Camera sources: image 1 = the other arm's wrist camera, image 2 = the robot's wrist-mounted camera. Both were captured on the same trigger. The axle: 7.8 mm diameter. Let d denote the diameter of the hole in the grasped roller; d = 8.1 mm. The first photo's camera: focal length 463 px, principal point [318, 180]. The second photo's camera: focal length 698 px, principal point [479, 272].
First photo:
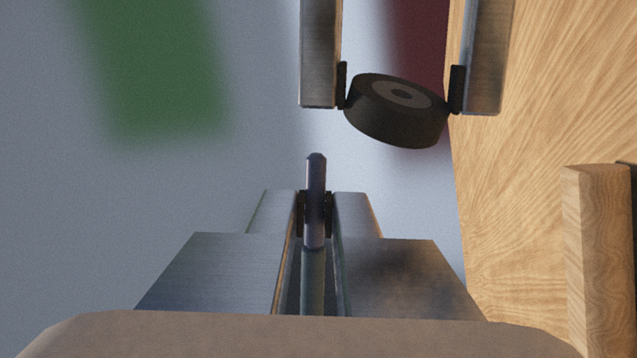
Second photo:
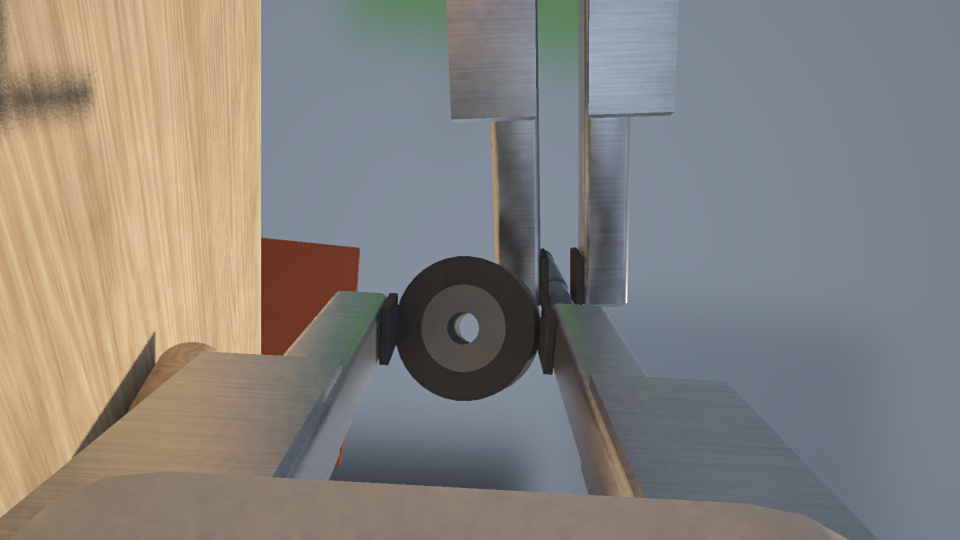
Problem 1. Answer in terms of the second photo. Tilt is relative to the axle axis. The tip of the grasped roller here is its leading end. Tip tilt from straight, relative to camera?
18.2° away from the camera.
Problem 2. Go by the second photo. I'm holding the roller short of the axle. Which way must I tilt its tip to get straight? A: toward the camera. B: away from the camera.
A
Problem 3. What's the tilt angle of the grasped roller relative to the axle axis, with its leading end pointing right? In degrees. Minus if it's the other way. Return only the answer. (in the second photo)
9.5
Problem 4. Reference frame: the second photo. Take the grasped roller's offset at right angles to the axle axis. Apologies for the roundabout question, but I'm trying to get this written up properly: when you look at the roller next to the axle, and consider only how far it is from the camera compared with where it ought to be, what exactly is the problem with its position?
It's too close to the camera
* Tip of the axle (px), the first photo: [316, 153]
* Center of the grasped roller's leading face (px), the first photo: [390, 124]
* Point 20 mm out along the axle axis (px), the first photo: [318, 99]
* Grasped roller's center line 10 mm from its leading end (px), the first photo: [399, 99]
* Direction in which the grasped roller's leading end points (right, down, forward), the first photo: [-0.25, 0.82, 0.52]
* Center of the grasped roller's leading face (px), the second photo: [474, 327]
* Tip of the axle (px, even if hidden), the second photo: [568, 322]
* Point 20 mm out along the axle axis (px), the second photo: [578, 344]
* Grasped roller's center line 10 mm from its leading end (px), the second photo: [464, 327]
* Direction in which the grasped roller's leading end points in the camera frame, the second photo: [0.23, 0.07, 0.97]
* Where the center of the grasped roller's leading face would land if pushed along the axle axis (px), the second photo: [474, 315]
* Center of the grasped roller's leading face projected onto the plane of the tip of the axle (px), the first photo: [387, 157]
